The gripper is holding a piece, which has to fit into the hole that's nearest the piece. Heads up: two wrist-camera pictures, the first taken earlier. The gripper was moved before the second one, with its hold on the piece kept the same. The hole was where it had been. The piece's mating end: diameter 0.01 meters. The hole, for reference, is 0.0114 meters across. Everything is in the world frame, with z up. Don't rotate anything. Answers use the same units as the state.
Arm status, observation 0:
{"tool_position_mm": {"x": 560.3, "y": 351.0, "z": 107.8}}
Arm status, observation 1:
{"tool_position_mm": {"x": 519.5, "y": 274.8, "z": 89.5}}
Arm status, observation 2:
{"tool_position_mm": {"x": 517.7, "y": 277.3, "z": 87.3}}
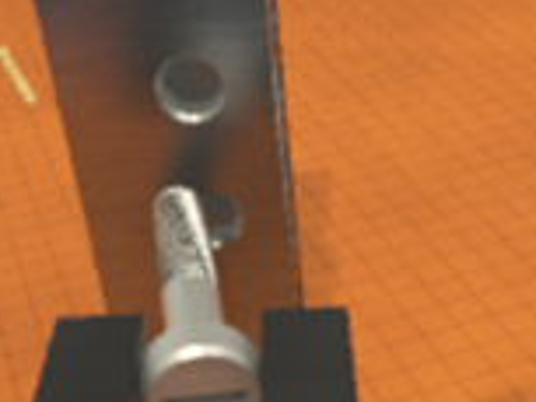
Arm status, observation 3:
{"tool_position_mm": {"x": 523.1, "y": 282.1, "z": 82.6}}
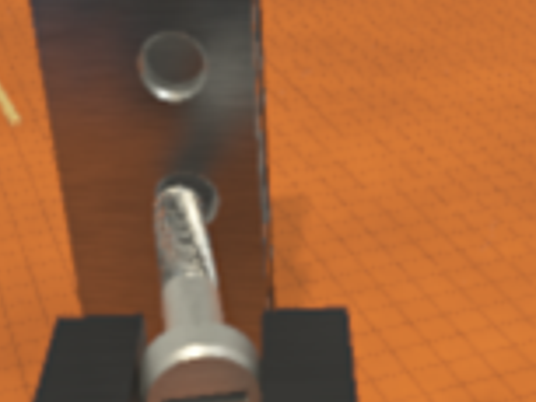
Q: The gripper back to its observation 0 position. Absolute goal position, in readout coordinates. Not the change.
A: {"x": 560.3, "y": 351.0, "z": 107.8}
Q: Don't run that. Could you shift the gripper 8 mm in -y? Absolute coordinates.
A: {"x": 523.1, "y": 274.1, "z": 82.6}
